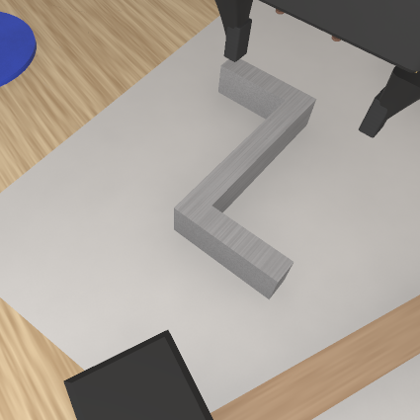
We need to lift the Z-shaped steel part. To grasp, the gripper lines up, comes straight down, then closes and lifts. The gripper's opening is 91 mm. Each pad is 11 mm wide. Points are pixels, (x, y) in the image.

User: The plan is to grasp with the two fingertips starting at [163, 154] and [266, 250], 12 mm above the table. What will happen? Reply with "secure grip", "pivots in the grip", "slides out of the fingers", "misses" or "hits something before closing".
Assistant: hits something before closing
